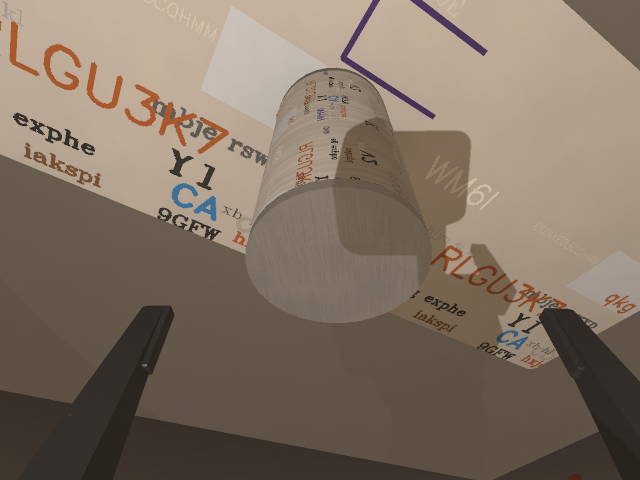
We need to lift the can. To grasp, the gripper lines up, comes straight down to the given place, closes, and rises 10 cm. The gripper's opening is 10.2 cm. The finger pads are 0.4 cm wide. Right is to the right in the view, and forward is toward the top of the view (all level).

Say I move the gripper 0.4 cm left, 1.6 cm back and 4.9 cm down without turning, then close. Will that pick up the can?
Yes

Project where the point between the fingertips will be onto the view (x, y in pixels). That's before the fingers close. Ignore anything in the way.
(336, 241)

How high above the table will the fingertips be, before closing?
10.2 cm
